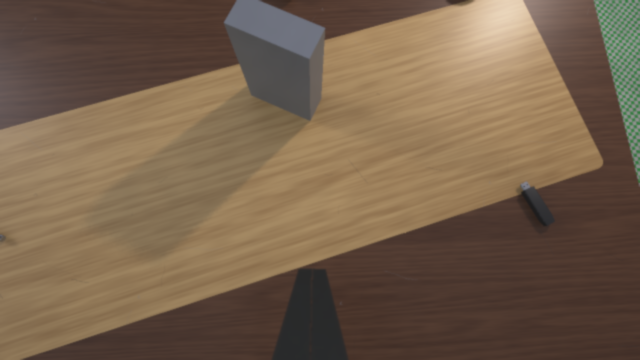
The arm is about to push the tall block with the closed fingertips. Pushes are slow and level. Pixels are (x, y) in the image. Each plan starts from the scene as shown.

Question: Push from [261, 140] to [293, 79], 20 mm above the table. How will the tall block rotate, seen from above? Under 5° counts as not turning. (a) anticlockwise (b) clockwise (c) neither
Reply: a

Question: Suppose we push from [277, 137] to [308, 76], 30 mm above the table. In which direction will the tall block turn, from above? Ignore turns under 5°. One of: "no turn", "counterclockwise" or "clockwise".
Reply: counterclockwise

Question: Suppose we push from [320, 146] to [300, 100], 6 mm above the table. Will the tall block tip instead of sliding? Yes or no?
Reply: No

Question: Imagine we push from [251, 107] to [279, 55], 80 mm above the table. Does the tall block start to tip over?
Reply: Yes.

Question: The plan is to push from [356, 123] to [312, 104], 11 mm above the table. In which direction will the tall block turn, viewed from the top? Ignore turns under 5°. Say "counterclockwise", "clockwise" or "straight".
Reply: straight

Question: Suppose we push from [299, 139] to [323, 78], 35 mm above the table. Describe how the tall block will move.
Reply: It slides, and turns counterclockwise by about 40° (seen from above).
